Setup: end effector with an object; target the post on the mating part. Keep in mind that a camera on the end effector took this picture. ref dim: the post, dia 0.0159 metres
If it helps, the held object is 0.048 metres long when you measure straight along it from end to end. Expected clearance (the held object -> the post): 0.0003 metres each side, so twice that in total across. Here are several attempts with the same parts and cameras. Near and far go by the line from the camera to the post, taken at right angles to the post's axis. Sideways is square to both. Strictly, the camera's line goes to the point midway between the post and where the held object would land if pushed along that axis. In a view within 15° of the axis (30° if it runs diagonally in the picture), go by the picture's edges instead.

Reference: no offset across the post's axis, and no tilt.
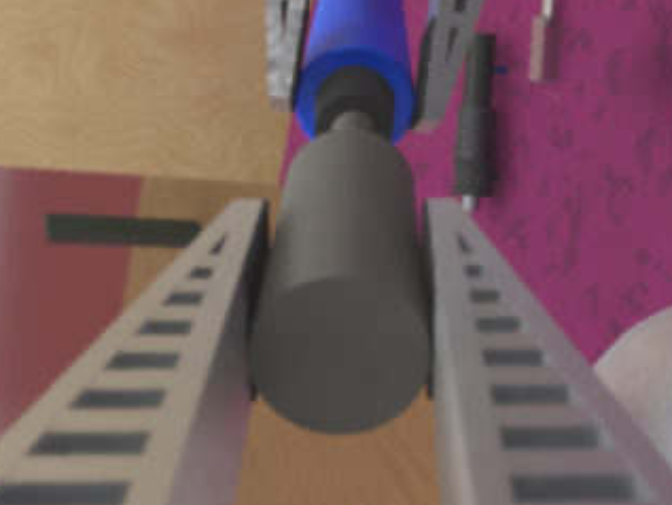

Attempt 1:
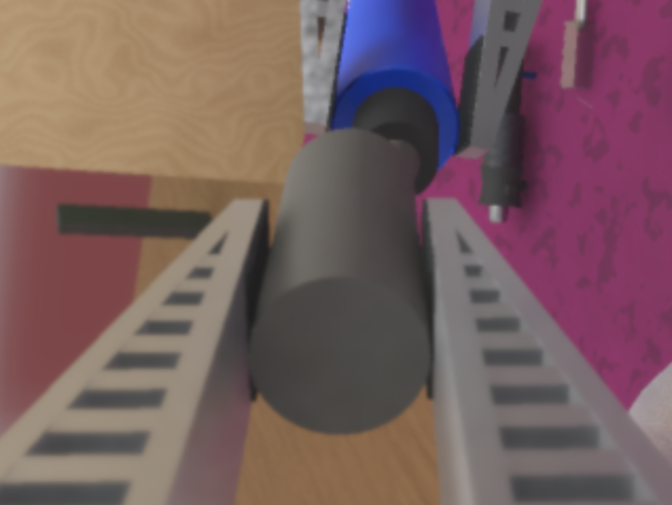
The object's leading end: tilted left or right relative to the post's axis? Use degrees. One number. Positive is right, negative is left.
-1
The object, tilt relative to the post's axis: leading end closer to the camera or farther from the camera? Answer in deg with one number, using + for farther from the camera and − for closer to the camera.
1
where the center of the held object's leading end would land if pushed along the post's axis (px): (350, 187)
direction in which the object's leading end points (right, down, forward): [-0.03, -0.31, 0.95]
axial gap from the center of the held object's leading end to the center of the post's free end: 0 mm

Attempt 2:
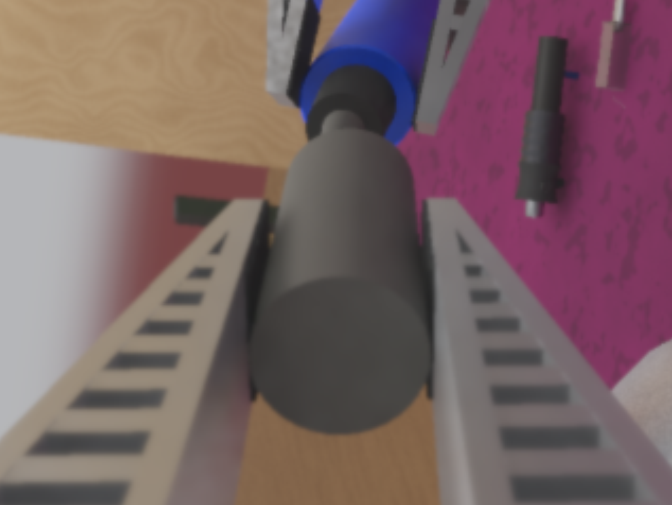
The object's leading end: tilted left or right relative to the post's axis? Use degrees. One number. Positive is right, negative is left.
-7
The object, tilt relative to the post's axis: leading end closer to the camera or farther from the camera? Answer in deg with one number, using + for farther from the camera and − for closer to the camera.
3
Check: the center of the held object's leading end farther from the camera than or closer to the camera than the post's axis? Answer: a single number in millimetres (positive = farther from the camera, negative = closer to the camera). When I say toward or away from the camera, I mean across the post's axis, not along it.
-3
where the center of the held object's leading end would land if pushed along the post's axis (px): (365, 151)
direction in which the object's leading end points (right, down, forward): [-0.03, -0.31, 0.95]
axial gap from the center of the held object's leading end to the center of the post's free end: 16 mm

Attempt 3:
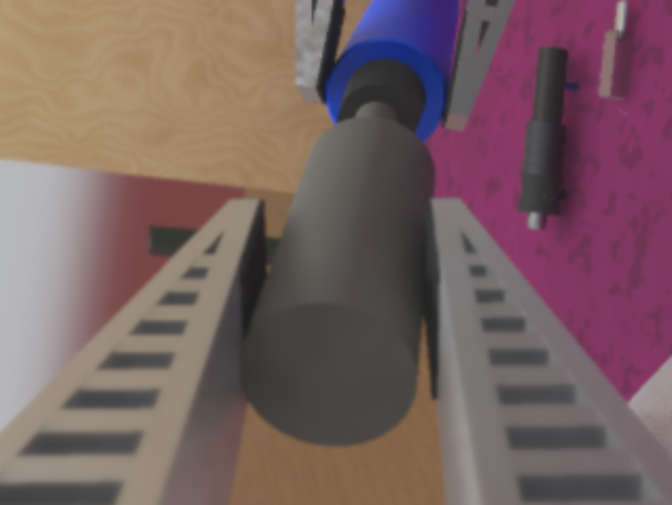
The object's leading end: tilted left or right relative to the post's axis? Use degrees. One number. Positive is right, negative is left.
-3
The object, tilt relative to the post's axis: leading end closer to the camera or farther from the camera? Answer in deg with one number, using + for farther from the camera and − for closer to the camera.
-7
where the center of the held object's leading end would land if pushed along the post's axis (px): (380, 145)
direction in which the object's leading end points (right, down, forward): [0.07, -0.41, 0.91]
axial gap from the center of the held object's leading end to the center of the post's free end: 14 mm

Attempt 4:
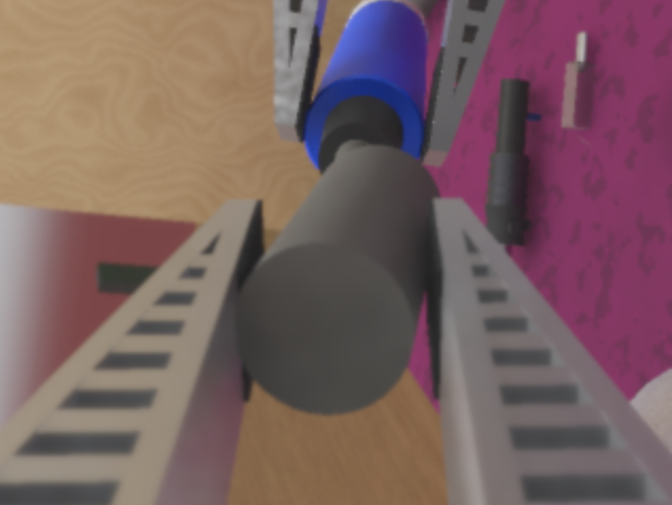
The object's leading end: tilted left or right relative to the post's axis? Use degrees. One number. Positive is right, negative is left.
5
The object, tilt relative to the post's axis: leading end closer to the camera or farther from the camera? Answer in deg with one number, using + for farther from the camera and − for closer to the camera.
4
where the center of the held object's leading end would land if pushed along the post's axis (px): (381, 182)
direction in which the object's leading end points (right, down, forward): [0.10, -0.18, 0.98]
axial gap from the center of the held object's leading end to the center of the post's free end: 12 mm

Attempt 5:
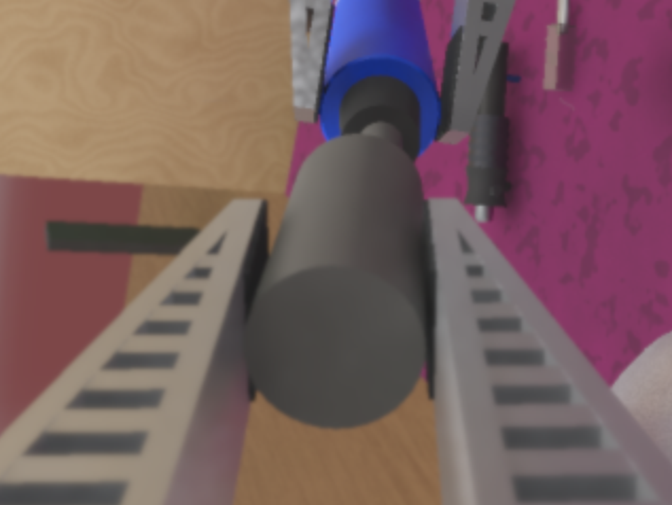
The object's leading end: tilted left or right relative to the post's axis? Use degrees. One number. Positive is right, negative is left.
2
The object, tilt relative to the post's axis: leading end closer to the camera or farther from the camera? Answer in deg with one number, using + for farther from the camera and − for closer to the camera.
2
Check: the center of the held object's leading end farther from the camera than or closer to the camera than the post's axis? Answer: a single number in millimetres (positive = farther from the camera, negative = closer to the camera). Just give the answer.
1
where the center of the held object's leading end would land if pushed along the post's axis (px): (360, 169)
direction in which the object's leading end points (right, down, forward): [0.01, -0.27, 0.96]
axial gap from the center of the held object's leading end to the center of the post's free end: 11 mm

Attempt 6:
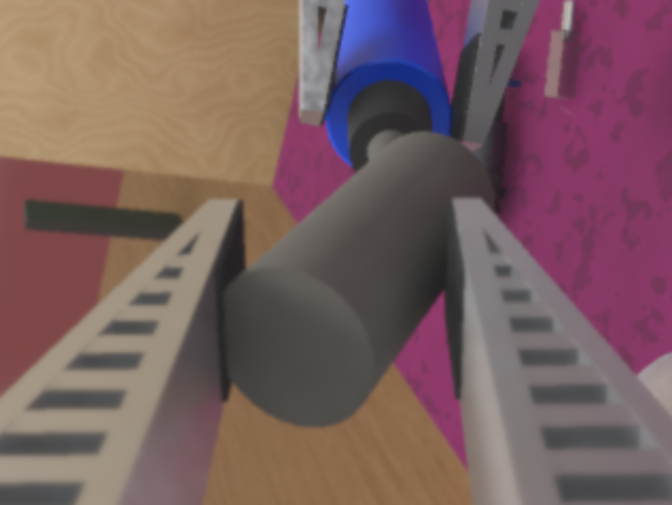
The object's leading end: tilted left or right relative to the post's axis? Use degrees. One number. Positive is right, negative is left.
23
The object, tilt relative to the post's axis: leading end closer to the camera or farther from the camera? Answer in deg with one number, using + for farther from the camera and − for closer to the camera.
2
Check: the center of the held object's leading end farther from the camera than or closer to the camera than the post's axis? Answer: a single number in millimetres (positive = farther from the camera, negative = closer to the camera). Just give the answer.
1
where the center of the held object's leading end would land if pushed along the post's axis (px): (430, 180)
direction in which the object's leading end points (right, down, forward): [0.35, -0.29, 0.89]
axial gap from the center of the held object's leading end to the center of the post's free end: 5 mm

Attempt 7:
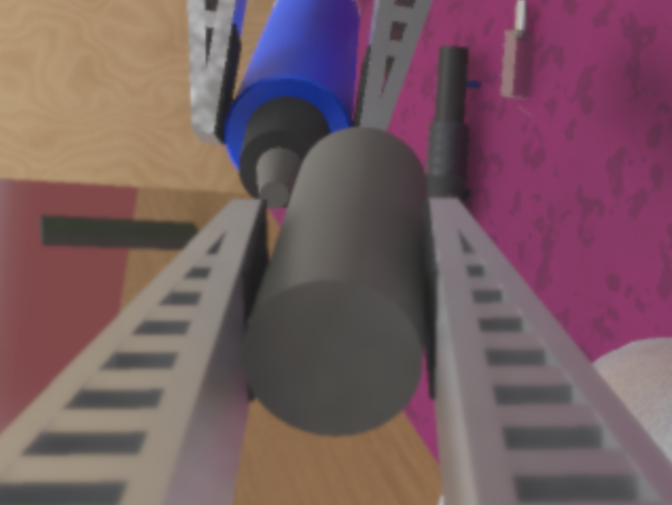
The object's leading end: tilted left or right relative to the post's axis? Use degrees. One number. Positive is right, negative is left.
3
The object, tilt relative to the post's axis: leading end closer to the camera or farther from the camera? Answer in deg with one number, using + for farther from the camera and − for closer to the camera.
-1
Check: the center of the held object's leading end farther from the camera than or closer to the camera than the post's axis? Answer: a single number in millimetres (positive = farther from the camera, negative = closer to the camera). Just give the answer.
-5
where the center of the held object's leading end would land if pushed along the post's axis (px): (363, 178)
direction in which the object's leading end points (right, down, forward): [0.03, -0.32, 0.95]
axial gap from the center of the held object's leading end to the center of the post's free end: 3 mm
